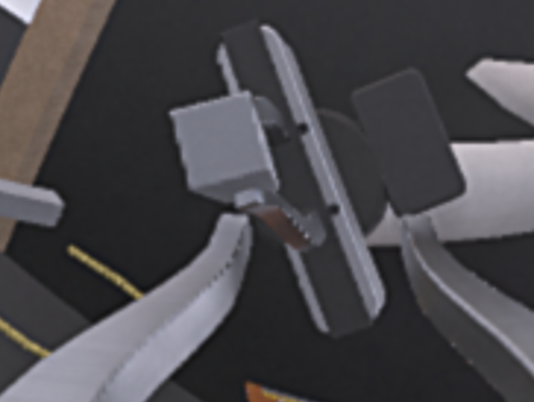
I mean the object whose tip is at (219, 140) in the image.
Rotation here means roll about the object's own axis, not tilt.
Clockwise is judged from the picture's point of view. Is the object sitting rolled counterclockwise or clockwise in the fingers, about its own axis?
Clockwise
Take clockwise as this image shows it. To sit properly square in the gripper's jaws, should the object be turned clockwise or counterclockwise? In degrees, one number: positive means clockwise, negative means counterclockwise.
-4
